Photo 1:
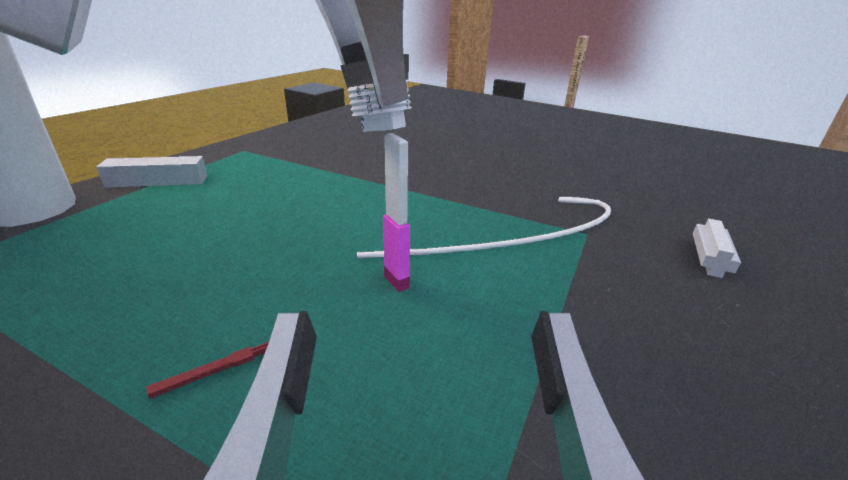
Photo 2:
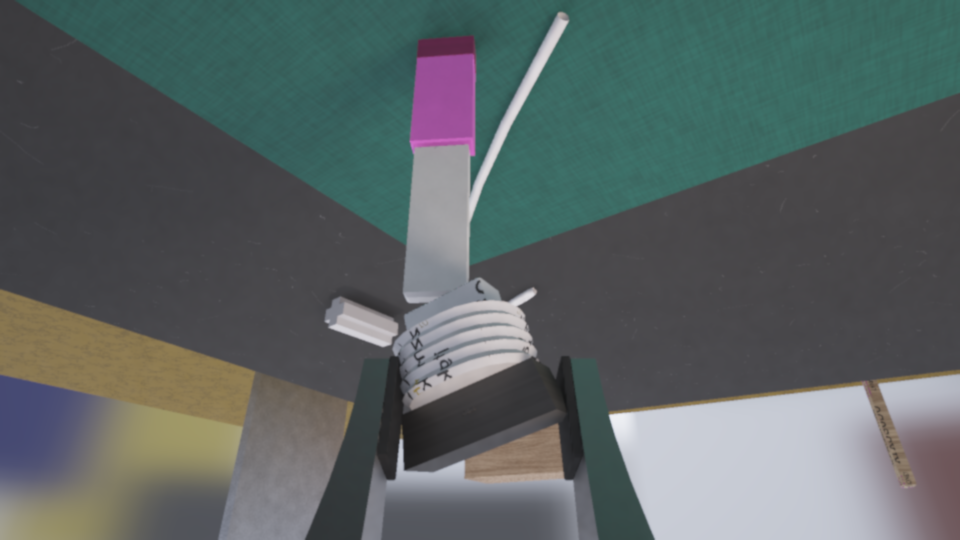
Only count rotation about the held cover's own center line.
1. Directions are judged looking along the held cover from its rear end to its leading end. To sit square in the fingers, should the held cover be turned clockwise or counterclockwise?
Clockwise
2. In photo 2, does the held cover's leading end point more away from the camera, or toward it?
Away
